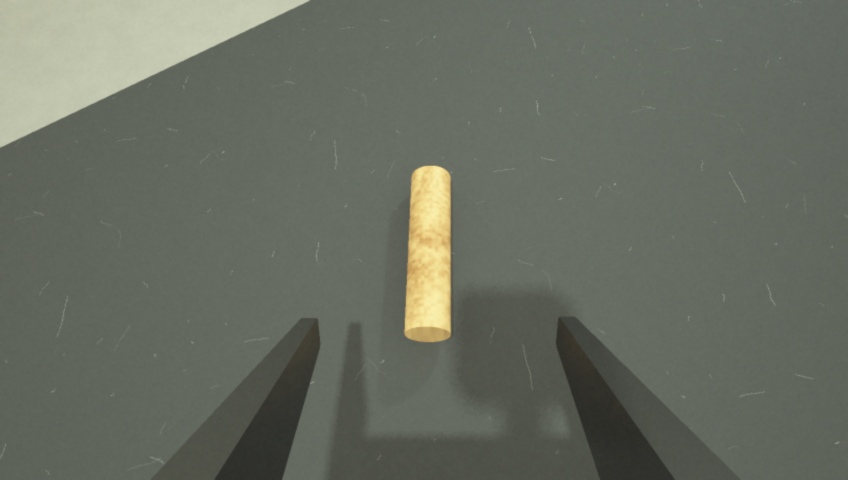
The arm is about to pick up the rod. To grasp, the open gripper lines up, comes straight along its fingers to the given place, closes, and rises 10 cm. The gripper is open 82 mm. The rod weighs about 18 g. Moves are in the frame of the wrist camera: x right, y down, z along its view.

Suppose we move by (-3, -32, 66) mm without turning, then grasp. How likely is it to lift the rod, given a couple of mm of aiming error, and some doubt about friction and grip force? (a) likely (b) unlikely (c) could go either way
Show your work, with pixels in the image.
Open fingertips: (340, 238) and (513, 237)
Their height above the table: 21 mm
Way in: clear.
The fingers overlap it by 6 mm from their tips.
They meet a corner or a slope.
That's too steep for friction to hold.
Answer: b

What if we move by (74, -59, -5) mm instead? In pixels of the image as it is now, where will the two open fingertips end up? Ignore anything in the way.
(536, 159) and (782, 157)

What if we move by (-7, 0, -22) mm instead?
(281, 344) and (553, 343)

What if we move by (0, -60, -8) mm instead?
(314, 153) and (563, 150)

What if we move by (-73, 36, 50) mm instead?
(178, 392) and (362, 391)
